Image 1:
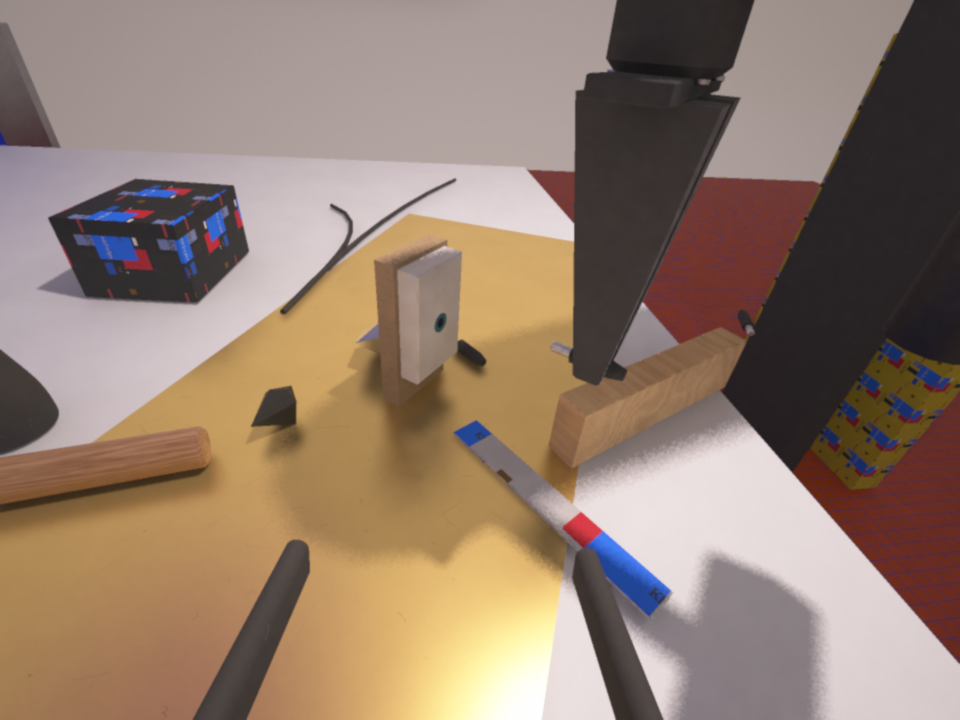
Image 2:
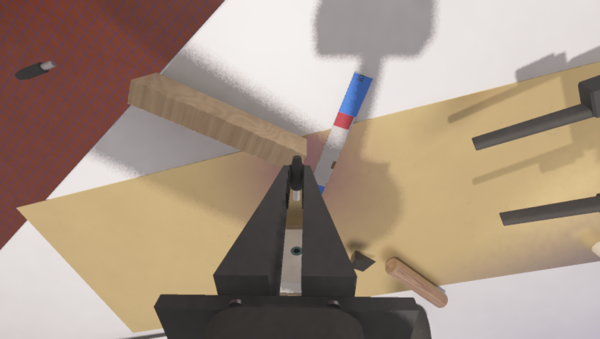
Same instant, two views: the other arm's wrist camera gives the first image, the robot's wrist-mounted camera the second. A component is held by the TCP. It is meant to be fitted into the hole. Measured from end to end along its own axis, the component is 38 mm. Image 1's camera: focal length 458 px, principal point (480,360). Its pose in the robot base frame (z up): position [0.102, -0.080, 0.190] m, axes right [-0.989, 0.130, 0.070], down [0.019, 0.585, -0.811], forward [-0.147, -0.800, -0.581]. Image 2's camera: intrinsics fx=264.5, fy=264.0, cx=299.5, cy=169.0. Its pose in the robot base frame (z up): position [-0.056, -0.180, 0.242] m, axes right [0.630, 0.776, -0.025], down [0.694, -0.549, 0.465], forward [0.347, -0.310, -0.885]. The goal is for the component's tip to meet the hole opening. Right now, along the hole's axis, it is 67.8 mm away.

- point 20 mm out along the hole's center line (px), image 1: (470,334)
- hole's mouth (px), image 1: (440,322)
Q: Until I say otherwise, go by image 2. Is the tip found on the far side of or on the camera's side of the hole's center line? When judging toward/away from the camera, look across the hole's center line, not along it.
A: camera's side
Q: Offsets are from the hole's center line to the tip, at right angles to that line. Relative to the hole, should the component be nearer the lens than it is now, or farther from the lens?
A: Farther
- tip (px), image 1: (552,345)
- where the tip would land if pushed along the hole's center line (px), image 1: (440,303)
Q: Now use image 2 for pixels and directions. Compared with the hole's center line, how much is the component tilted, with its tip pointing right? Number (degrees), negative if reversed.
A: -2
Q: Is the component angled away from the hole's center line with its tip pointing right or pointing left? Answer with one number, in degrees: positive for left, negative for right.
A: 2
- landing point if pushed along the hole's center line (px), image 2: (297,261)
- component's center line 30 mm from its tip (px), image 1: (609,369)
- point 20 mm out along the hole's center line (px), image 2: (296,235)
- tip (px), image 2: (296,199)
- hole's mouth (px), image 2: (296,250)
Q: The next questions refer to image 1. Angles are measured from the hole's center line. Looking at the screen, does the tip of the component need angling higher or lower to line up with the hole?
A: Lower
